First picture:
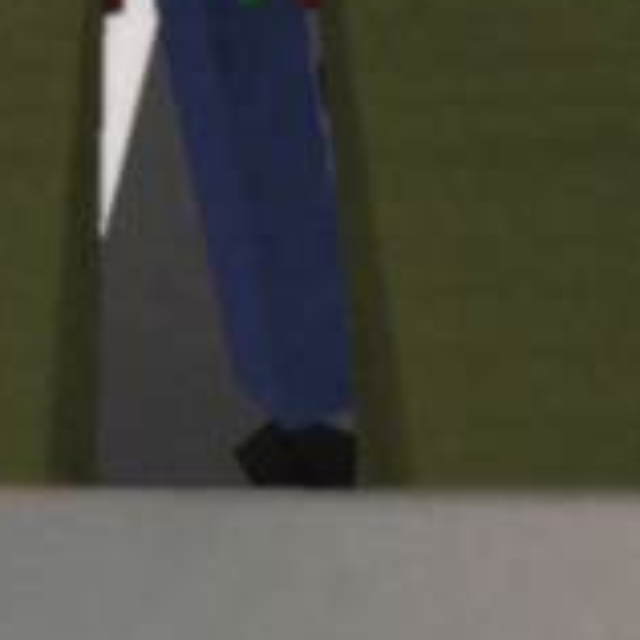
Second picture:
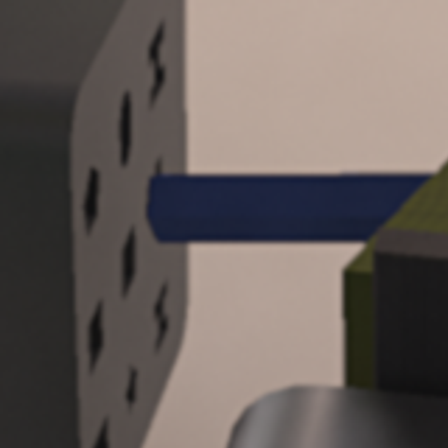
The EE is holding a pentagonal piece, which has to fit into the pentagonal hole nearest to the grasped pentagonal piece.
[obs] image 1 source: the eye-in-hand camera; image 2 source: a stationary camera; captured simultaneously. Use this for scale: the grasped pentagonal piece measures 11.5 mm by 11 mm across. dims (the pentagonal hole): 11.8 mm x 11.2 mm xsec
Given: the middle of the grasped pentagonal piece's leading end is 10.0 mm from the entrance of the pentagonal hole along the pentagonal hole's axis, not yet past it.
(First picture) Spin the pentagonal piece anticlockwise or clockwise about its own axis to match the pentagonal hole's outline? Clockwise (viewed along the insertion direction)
clockwise
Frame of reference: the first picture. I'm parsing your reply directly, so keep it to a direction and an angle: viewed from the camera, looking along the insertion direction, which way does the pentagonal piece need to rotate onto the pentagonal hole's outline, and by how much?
clockwise 9°
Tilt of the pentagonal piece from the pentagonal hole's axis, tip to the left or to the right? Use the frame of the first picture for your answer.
right
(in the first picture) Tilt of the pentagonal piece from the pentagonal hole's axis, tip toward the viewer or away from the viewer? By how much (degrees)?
away, 1°
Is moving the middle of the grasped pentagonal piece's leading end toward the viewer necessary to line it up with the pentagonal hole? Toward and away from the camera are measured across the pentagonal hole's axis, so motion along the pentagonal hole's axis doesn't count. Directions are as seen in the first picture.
yes
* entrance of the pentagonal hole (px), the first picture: (299, 461)
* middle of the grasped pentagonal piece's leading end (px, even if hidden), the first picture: (305, 381)
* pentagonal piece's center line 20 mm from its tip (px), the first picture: (276, 219)
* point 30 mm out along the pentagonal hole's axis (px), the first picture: (300, 221)
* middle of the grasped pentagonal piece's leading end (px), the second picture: (153, 205)
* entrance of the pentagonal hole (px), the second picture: (91, 199)
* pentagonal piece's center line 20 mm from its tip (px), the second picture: (275, 204)
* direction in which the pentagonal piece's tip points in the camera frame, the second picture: [-0.96, 0.00, 0.28]
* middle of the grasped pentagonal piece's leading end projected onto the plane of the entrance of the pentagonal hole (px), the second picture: (92, 199)
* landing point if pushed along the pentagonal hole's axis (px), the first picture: (304, 454)
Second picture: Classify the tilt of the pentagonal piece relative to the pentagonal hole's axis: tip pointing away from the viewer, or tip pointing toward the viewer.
away
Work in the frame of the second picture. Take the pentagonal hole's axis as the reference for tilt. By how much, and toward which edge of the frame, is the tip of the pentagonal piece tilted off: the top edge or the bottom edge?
5° toward the bottom edge
